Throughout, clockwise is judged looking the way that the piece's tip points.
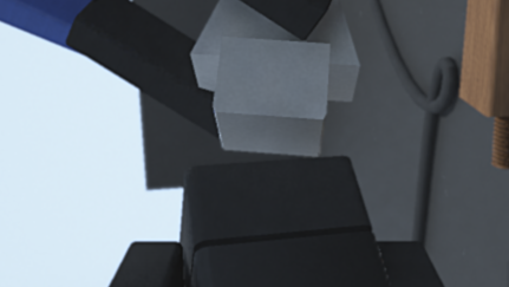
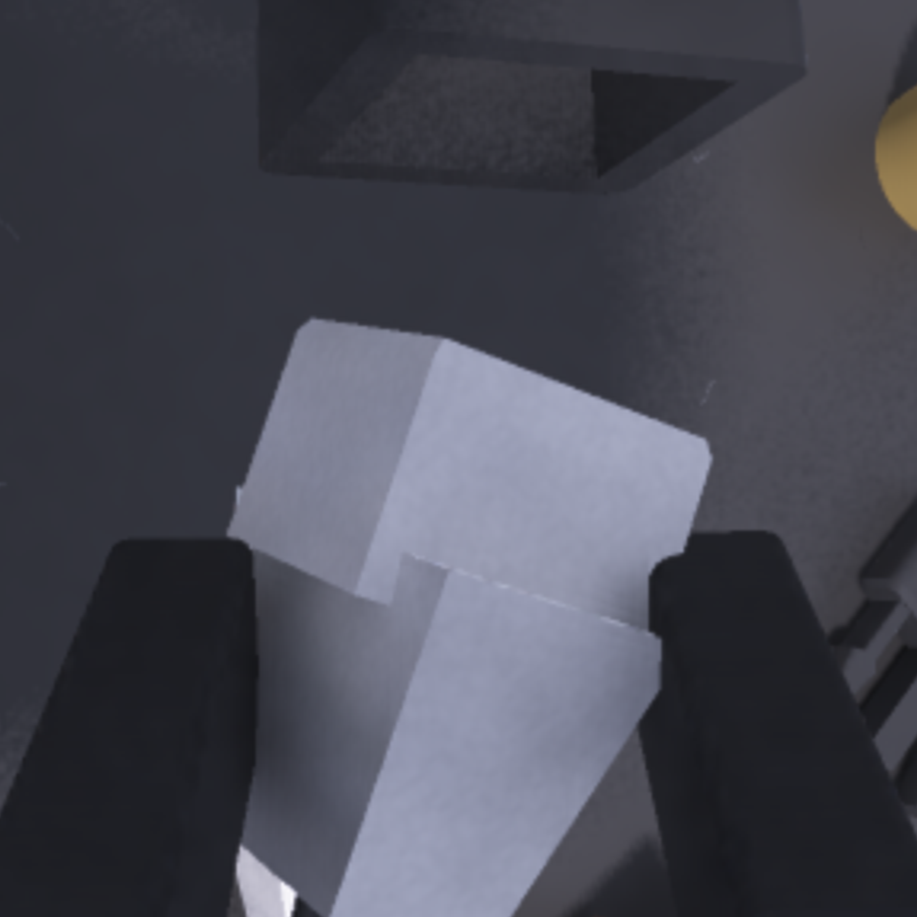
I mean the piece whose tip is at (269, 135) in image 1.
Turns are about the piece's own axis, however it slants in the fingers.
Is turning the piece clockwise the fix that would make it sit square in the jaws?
no

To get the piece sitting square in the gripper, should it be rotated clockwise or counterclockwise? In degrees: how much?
counterclockwise, 28.7°
